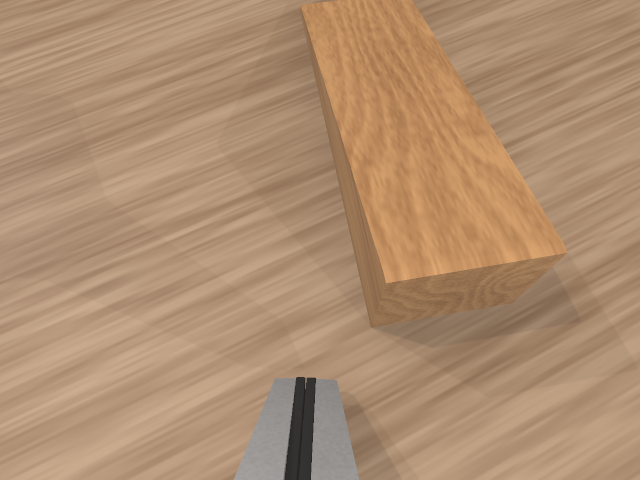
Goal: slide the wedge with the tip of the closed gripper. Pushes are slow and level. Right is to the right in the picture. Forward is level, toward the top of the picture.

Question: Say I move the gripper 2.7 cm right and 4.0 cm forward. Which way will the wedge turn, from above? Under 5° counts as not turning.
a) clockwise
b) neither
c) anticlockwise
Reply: c
